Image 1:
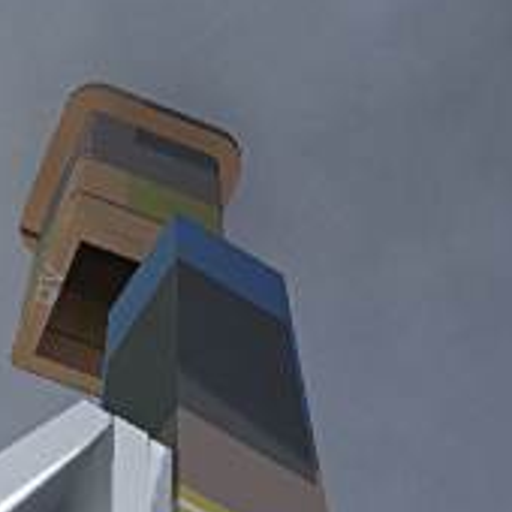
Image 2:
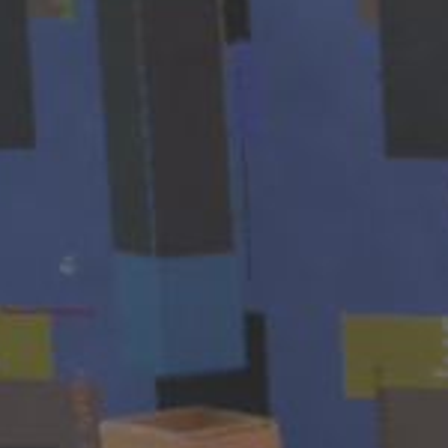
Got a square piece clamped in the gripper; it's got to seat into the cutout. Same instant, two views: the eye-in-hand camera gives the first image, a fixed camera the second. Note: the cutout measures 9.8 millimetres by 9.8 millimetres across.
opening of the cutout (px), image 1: (118, 320)
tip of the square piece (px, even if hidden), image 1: (196, 291)
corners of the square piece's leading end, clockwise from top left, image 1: (179, 218), (272, 274), (213, 362), (120, 308)
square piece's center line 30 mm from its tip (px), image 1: (202, 446)
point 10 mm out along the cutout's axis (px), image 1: (113, 367)
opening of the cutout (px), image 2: (189, 421)
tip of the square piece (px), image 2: (183, 370)
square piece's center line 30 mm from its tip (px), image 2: (163, 76)
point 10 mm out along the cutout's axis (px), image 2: (183, 323)
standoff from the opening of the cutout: 4.1 mm
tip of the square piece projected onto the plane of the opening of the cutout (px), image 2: (186, 409)
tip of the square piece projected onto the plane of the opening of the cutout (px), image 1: (196, 274)

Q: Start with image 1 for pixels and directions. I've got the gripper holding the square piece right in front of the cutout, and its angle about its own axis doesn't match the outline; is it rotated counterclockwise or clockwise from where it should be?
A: It's rotated 10° clockwise from where it should be.

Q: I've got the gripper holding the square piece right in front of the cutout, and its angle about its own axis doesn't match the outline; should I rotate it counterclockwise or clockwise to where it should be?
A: Rotate it 10° counterclockwise.

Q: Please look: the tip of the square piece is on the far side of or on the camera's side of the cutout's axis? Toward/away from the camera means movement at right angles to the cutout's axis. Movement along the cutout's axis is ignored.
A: camera's side

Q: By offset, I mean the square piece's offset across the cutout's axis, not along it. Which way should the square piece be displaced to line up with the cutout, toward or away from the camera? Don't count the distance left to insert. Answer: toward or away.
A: away

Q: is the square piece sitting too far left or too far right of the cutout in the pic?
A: too far right

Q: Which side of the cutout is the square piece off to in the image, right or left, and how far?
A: Right, 5.7 mm

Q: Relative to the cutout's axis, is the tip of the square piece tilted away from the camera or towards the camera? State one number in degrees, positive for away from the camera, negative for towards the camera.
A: 1

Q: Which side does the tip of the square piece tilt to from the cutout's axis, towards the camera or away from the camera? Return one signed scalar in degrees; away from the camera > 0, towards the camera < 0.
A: 1
